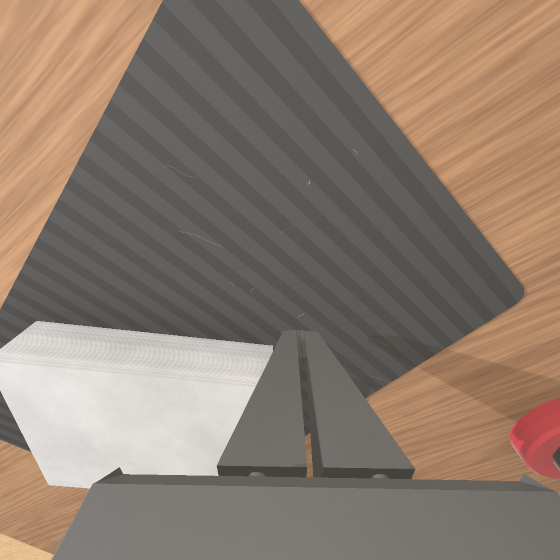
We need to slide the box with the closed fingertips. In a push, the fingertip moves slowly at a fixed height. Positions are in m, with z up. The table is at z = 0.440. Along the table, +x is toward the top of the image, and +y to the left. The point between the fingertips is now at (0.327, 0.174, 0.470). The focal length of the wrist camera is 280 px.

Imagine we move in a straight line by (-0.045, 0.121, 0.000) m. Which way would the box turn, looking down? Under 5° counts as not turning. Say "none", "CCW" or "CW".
CCW

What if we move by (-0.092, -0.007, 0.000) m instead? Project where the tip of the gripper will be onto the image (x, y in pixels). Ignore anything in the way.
(304, 430)
